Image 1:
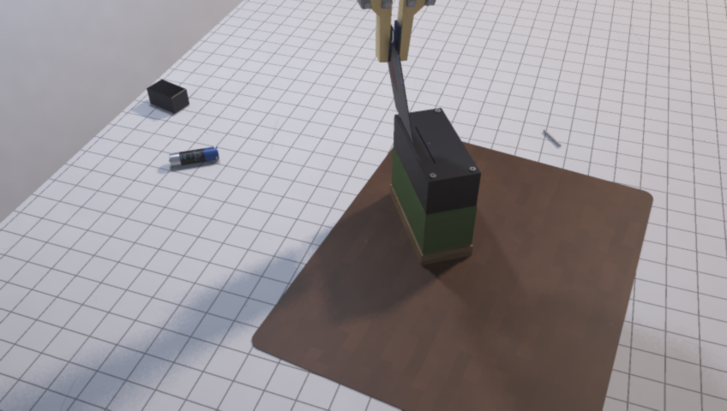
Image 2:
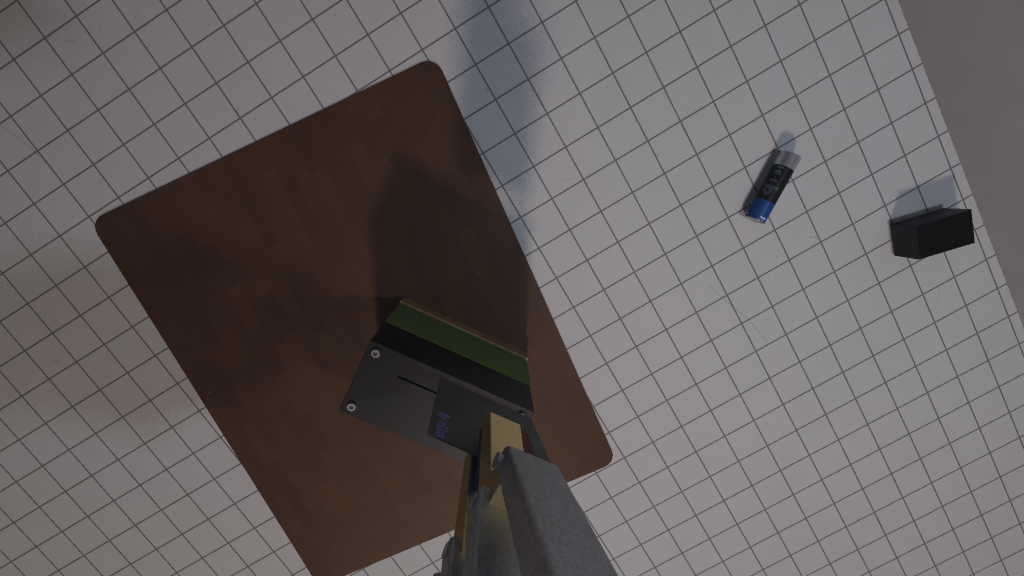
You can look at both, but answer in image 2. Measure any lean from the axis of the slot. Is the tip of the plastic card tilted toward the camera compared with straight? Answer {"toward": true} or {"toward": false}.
{"toward": false}
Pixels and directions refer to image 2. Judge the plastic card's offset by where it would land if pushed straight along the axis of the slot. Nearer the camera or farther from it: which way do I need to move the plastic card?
Farther from it.
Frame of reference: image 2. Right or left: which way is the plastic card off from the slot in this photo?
It's off to the right.
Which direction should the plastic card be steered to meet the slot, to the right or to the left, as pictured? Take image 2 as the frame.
It should be steered to the left.
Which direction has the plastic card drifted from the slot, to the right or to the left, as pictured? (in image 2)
It has drifted to the right.
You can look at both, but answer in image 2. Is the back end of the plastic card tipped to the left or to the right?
right
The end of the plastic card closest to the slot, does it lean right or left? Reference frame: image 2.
It leans left.
